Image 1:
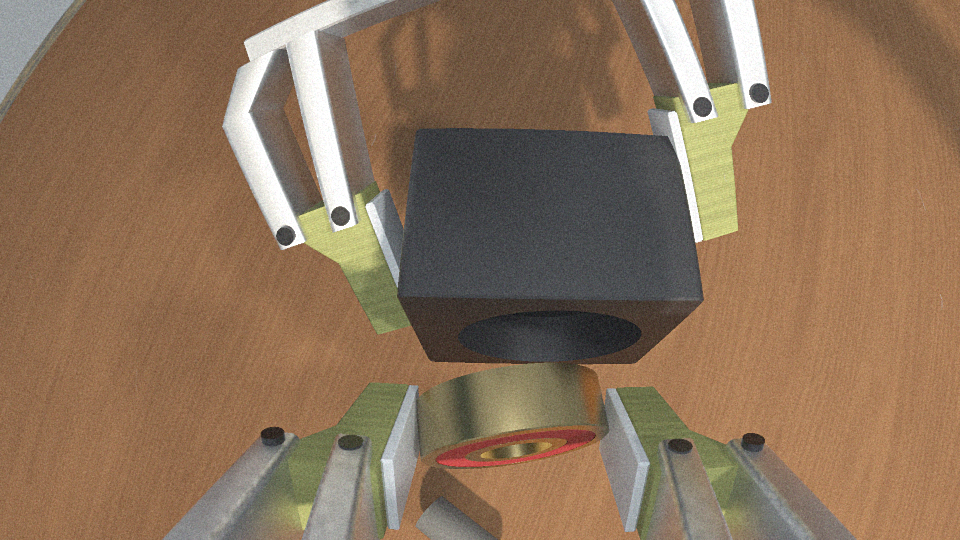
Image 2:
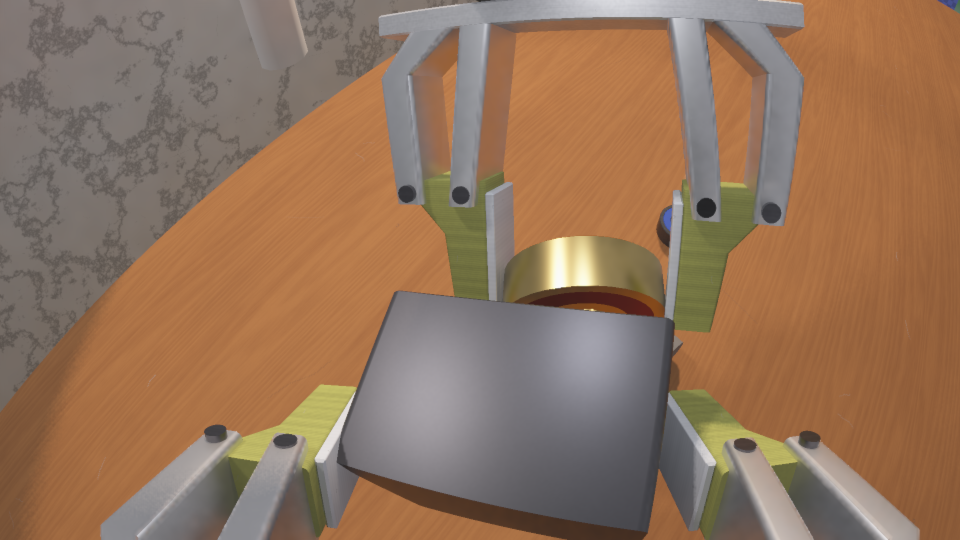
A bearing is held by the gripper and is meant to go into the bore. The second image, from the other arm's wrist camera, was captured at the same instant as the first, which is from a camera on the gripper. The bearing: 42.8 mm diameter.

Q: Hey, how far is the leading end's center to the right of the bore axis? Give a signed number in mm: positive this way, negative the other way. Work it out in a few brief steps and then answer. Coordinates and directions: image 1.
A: Leading end at (507, 396), bore at (549, 340)
Gap along the axis ≈ 13.3 mm
Pushed straight in, it lands at (508, 341)
Its miss has a component of 41.3 px left
Scale that way ≈ 4.19 px/mm
Offset = 41.3 / 4.19 = 9.9 mm
Final answer: -9.9
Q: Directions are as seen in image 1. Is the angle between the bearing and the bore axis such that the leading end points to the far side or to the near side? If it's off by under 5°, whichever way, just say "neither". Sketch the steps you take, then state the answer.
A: If it were straight, the bearing would be seen about 81° from end-on
It's seen about 74° from end-on
Its rear end leans 81 - 74 = 7° to the near side, so its leading end points to the far side
Final answer: Far side
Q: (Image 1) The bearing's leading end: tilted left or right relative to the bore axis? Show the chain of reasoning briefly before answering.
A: Leading end at (507, 396)
10 mm back along its center line: (514, 438)
If it were straight, that would be at (506, 439)
The difference has a component of 7.5 px right
At about 4.4 px/mm, that's 7.5 / 4.4 = 1.7 mm
Its rear end leans asin(1.7 / 10) = 10° that way, so its leading end points left
Final answer: Left
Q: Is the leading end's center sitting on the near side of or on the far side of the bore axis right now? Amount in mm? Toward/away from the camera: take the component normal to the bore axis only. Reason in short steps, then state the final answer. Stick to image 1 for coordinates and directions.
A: Image 1: leading end at (507, 396), bore at (549, 340)
Image 2: leading end at (584, 321), bore at (536, 361)
Let g be the gap along the axis, d the offset away from image 1's camera, and s the offset to the right in image 1
s ≈ -9.9 mm
In image 1 it looks 13.0 mm out along the axis: 0.96 g + 0.27 d + 0.01 s = 13.0
In image 2 it looks 12.5 mm out along the axis: 0.92 g - 0.38 d - 0.06 s = 12.5
Solving: g = 13.4 mm, d = 1.0 mm
Final answer: Far side, 1.0 mm
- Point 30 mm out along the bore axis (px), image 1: (550, 468)
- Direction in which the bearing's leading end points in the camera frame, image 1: [-0.13, -0.85, 0.51]
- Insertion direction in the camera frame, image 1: [0.03, -0.92, 0.40]
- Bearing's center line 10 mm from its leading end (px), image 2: (583, 287)
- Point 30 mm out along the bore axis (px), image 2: (558, 262)
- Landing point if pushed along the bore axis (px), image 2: (575, 368)
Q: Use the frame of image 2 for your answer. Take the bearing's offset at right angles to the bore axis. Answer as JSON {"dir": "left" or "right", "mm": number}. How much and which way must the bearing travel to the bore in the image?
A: {"dir": "left", "mm": 9.9}
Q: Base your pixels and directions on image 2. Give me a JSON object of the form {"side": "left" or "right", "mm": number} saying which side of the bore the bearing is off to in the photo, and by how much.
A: {"side": "right", "mm": 9.9}
